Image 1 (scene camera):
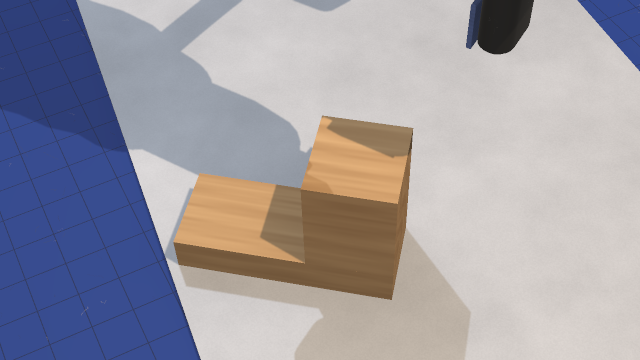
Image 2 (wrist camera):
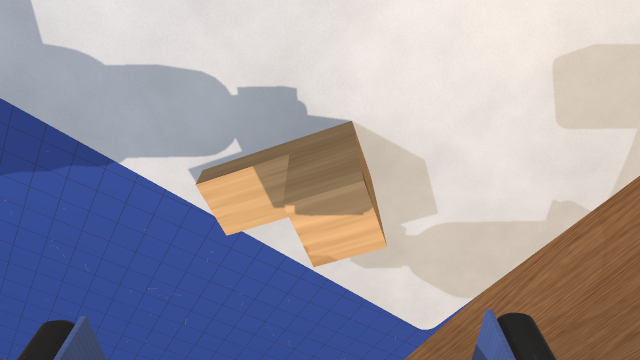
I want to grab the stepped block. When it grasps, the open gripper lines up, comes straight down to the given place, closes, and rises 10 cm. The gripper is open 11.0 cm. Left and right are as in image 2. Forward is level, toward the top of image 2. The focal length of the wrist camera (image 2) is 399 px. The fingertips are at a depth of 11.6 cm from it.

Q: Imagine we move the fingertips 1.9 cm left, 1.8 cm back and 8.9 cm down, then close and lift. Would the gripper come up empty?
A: Yes

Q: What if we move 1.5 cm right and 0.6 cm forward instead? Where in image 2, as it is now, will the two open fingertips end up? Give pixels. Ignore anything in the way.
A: (147, 329) and (533, 323)

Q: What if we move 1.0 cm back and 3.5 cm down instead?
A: (150, 279) and (440, 274)

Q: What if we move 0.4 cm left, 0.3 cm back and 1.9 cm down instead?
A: (115, 300) and (442, 295)
